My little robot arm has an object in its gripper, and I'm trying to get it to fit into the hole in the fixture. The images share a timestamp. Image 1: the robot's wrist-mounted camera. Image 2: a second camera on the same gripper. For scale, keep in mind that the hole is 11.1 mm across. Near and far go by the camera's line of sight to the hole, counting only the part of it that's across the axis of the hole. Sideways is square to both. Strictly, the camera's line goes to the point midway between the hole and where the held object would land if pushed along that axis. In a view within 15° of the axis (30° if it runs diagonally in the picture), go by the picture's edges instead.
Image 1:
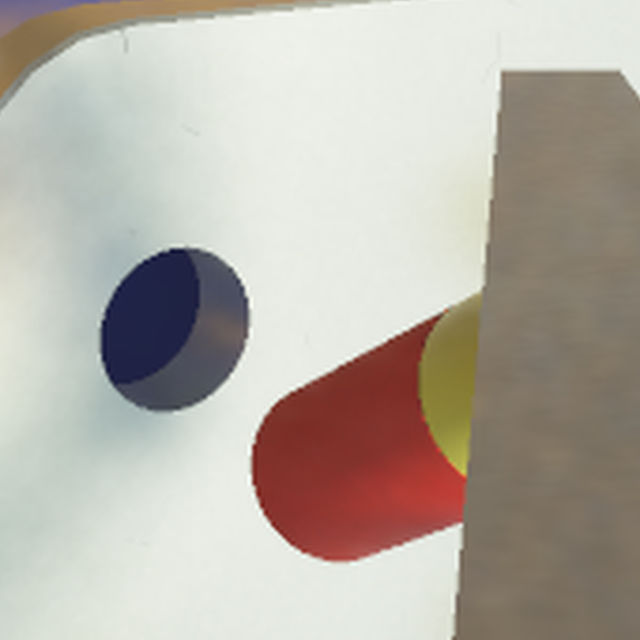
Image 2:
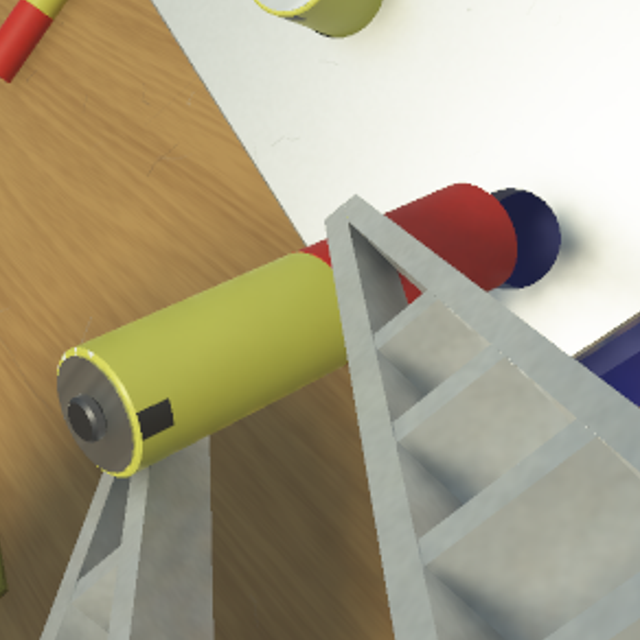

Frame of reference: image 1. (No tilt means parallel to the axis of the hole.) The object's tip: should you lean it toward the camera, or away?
toward

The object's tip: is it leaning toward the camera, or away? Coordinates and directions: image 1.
away

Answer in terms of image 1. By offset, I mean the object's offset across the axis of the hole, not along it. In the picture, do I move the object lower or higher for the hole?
Move it higher in the picture.

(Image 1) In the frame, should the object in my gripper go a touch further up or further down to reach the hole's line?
up

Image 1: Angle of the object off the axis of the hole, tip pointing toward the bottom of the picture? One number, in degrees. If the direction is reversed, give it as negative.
22
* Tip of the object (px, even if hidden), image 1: (332, 473)
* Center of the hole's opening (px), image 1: (176, 330)
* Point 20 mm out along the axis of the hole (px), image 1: (342, 415)
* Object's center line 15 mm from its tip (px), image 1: (455, 418)
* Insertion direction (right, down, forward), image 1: [-0.58, -0.23, 0.78]
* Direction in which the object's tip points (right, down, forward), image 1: [-0.47, 0.26, 0.84]
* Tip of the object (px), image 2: (474, 235)
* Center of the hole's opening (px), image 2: (509, 239)
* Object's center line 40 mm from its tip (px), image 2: (136, 395)
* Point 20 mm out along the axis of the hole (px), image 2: (448, 235)
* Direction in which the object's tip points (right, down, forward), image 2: [0.76, -0.33, 0.57]
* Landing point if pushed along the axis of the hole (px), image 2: (539, 239)
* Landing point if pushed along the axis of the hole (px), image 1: (151, 372)

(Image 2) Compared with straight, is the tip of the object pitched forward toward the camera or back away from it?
The tip is pitched forward toward the camera.

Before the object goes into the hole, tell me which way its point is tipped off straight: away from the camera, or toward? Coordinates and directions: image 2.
Toward

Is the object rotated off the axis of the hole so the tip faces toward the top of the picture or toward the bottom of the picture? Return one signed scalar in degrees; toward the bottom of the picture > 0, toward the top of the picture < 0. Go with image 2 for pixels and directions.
-20

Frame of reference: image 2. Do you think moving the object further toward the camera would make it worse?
Yes

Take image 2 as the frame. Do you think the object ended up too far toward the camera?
Yes
